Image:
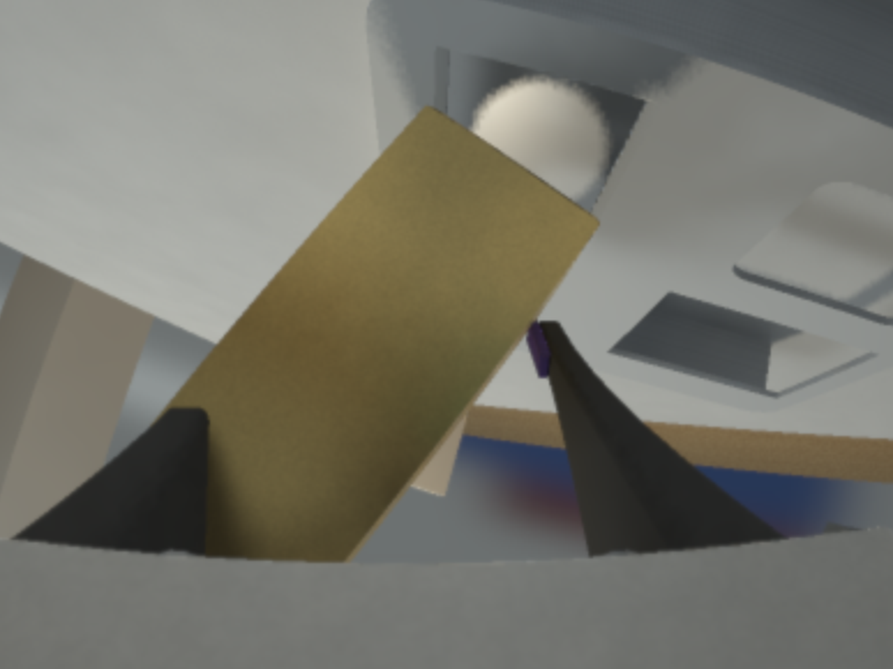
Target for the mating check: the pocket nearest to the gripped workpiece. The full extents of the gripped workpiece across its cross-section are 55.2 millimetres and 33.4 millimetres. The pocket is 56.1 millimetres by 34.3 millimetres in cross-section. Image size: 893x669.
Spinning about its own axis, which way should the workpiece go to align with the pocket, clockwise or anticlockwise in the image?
It should go anticlockwise.
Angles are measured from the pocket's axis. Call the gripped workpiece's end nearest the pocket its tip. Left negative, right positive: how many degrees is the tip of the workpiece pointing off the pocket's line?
22°
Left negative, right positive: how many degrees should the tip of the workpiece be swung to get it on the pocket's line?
-22°
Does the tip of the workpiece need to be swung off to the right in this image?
No.
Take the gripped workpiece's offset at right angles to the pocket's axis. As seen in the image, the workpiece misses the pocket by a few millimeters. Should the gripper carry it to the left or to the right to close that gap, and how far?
To the right, 2.8 mm
